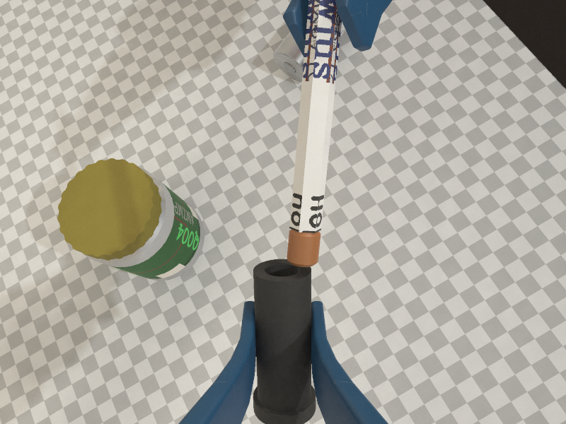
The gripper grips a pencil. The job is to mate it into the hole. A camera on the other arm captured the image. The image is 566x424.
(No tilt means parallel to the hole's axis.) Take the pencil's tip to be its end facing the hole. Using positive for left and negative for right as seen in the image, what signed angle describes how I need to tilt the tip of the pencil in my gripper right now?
-5.4°
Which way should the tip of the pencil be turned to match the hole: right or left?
Right
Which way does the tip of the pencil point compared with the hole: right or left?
Left
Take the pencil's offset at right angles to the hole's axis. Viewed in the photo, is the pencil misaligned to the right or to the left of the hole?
Right
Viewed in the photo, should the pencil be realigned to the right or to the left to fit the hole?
Left
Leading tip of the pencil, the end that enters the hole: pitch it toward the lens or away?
Away
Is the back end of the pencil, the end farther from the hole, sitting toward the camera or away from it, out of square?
Away from it
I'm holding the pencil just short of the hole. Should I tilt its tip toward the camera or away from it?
Away from the camera.
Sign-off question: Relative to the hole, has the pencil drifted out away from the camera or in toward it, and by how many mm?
In toward the camera, 3 mm
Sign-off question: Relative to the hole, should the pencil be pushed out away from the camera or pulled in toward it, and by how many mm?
Out away from the camera, 3 mm
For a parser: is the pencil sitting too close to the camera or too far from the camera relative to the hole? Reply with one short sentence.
It is too close to the camera.
